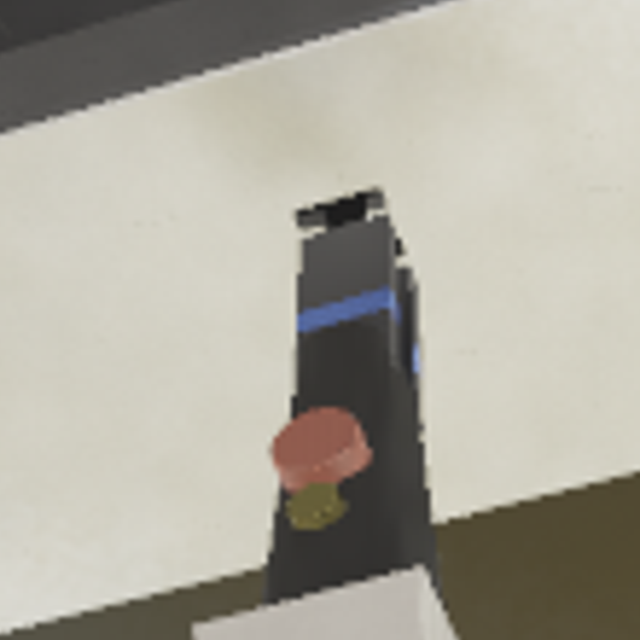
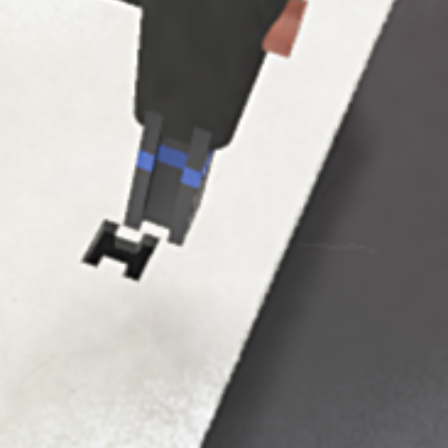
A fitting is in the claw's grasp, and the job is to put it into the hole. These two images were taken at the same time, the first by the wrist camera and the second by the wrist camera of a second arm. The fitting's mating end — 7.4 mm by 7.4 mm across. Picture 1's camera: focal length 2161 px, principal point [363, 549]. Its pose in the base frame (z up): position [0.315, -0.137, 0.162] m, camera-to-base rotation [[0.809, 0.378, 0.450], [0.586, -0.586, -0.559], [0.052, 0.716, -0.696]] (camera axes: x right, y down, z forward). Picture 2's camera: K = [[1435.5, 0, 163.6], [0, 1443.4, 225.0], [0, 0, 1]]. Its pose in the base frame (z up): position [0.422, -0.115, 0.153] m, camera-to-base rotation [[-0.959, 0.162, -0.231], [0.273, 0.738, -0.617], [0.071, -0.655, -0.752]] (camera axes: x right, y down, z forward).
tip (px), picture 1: [359, 260]
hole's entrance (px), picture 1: [349, 233]
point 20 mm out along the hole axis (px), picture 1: [362, 391]
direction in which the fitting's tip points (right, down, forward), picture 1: [0.00, -0.67, 0.74]
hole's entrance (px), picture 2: [121, 249]
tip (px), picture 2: [162, 216]
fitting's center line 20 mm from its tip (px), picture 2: [191, 93]
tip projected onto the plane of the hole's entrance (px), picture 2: [155, 274]
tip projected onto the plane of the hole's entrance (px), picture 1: [352, 178]
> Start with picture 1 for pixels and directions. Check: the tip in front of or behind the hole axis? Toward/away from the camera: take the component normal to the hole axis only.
in front
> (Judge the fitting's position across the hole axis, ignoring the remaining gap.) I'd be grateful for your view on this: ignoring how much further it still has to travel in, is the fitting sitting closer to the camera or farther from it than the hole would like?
closer
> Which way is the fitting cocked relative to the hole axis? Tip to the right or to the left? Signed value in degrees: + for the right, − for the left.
3
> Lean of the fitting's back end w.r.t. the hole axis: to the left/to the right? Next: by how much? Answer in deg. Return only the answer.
3 degrees left
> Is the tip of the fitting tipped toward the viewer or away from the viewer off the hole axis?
away
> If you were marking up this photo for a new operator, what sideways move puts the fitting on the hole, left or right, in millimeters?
Left, 0.6 mm
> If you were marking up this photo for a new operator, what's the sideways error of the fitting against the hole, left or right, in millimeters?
Right, 0.6 mm
